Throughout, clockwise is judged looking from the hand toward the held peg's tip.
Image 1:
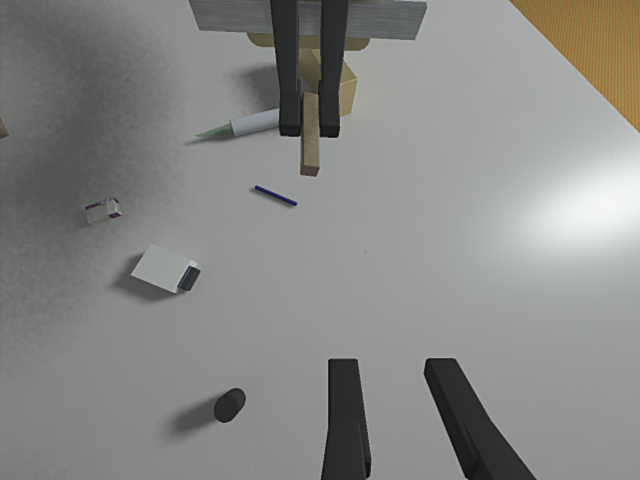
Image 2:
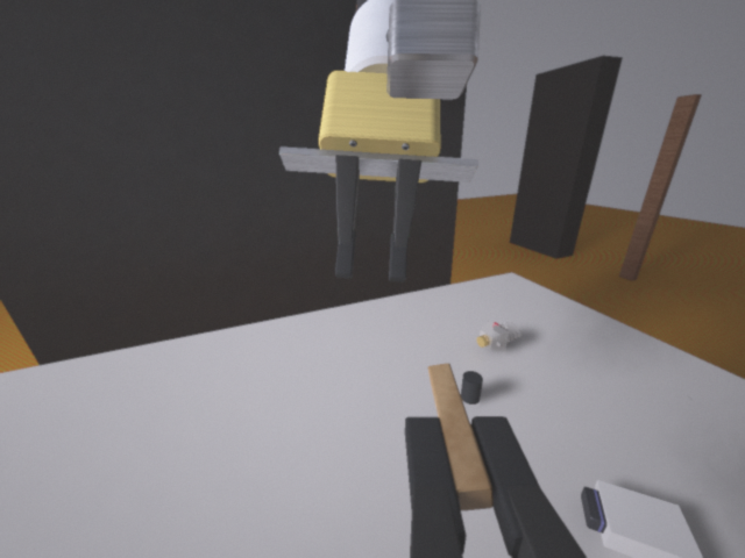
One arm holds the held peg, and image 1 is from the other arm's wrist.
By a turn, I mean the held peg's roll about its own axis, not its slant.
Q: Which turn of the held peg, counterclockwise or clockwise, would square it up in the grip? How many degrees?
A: clockwise, 10 degrees
